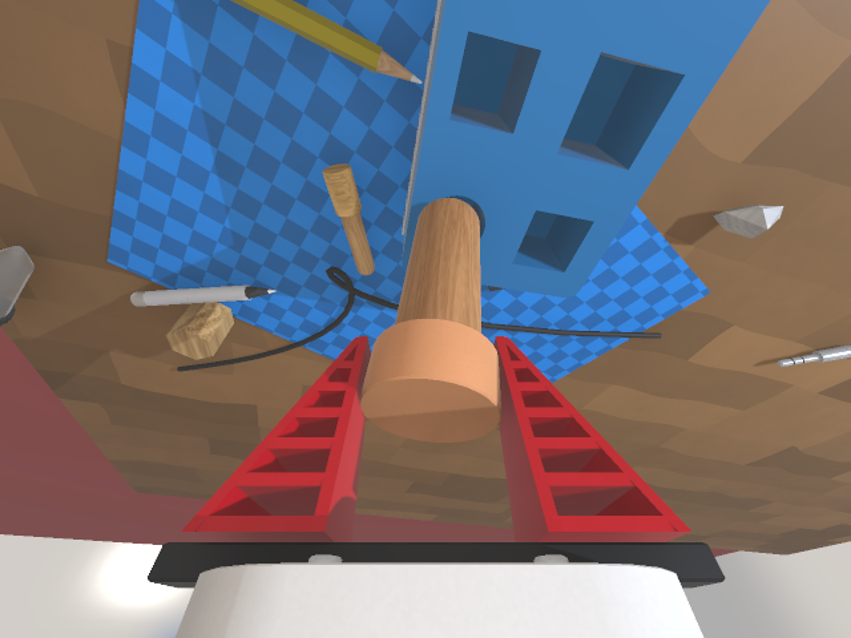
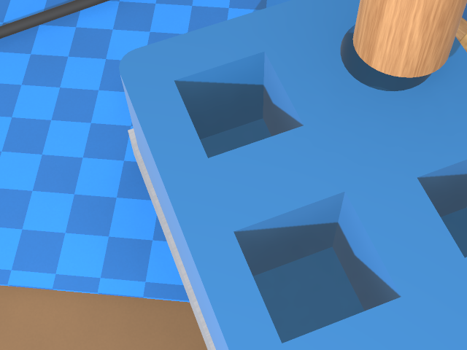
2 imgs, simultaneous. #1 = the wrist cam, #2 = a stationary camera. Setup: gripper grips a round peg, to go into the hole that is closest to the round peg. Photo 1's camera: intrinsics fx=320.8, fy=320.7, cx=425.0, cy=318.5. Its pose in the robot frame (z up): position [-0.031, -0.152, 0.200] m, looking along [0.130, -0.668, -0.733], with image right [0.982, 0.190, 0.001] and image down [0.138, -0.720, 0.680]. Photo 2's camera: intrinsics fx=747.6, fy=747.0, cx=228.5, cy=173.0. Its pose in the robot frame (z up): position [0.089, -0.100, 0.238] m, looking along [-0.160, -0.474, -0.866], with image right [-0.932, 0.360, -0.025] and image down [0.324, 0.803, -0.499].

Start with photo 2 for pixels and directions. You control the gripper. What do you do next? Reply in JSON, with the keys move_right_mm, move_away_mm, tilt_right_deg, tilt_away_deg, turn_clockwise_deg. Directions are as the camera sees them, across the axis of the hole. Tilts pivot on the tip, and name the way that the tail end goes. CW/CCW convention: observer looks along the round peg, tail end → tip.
{"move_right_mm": -3.0, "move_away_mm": -1.7, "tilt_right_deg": 0, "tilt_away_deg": -8, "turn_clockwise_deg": 0}
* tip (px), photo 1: (448, 227)
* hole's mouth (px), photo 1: (454, 226)
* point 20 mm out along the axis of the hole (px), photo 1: (457, 248)
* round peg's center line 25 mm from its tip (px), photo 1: (444, 260)
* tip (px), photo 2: (401, 43)
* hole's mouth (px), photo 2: (388, 52)
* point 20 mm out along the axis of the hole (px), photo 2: (399, 6)
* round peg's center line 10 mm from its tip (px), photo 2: (407, 17)
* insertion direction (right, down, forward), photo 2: [0.03, 0.50, 0.87]
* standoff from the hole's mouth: 3.3 mm
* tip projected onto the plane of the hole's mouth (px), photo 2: (399, 50)
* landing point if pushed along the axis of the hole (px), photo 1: (447, 223)
